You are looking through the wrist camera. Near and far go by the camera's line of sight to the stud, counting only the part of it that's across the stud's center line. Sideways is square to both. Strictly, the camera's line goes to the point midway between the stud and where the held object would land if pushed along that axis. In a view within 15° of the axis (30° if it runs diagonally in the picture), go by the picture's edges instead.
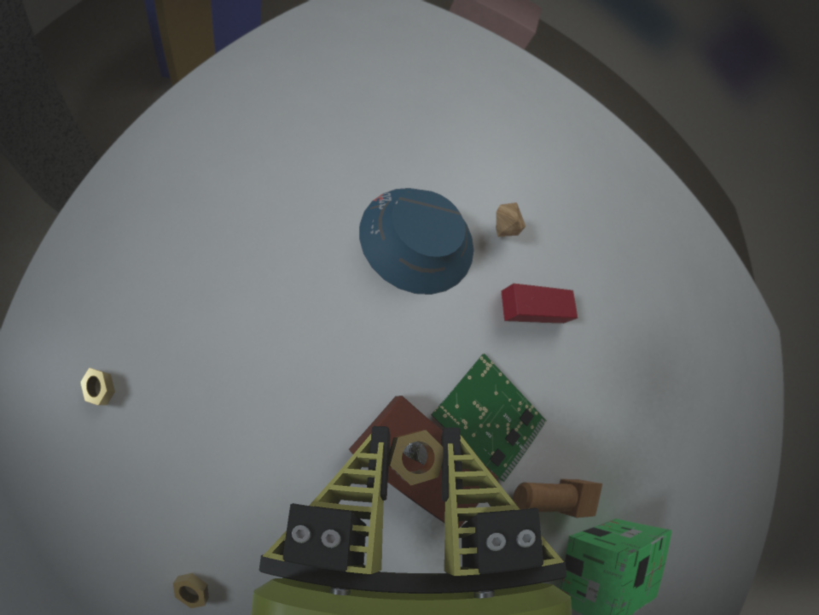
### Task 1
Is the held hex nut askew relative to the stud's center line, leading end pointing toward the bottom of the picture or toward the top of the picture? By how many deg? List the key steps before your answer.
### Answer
Leading end at (412, 456)
10 mm back along its center line: (419, 458)
If it were straight, that would be at (421, 461)
The difference has a component of 1.9 px toward the top of the picture
At about 3.17 px/mm, that's 1.9 / 3.17 = 0.6 mm
Its back end leans asin(0.6 / 10) = 3° that way, so its leading end points toward the bottom of the picture
=> 3° down

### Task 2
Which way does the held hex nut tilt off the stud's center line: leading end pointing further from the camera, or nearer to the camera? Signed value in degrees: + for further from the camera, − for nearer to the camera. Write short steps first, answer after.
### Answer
If it were straight, the held hex nut would be seen about 19° from end-on
It's seen about 14° from end-on
Its back end leans 19 - 14 = 5° nearer to the camera, so its leading end points further from the camera
=> 5

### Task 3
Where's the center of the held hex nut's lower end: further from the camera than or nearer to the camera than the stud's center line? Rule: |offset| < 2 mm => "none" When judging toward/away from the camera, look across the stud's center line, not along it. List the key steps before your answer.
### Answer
Leading end at (412, 456), stud at (430, 454)
Gap along the axis ≈ 9.4 mm
Pushed straight on, it lands at (404, 452)
Its miss has a component of 23.8 px nearer to the camera
Scale that way ≈ 2.54 px/mm
Offset = 23.8 / 2.54 = 9.4 mm
=> Nearer

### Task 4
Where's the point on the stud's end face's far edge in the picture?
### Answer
(440, 458)

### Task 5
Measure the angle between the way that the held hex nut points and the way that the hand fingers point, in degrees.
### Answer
69

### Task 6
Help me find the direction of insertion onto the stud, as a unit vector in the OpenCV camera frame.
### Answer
[-0.29, 0.28, 0.91]

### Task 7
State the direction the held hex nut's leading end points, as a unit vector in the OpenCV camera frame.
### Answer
[-0.23, 0.37, 0.90]

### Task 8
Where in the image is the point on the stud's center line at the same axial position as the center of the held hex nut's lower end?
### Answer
(439, 457)
